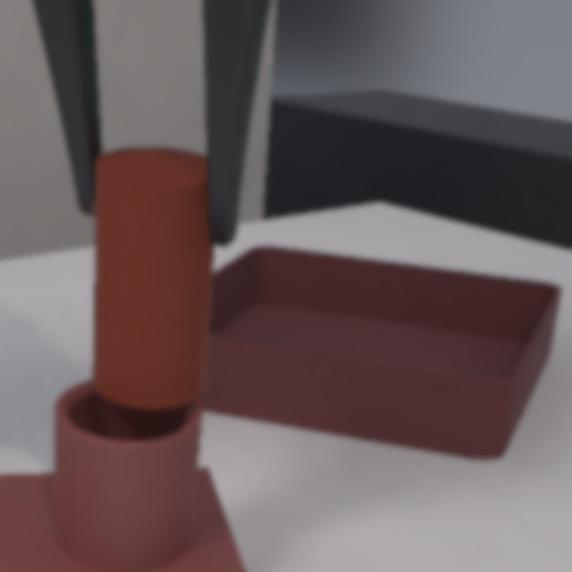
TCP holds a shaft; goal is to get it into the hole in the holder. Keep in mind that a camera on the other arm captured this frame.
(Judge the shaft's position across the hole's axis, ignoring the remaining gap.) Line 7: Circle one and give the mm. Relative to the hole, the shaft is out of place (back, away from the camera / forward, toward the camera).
Back, away from the camera, 9.6 mm
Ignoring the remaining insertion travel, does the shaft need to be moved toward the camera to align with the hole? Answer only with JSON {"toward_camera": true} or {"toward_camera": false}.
{"toward_camera": true}
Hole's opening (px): [128, 408]
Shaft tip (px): [148, 381]
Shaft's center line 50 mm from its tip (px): [156, 205]
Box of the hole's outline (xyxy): [69, 381, 187, 437]
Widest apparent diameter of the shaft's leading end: 112 px
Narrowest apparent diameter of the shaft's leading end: 51 px
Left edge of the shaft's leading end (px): [92, 379]
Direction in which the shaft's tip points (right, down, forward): [-0.06, 0.81, 0.59]
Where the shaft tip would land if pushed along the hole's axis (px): [147, 393]
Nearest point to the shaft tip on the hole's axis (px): [129, 397]
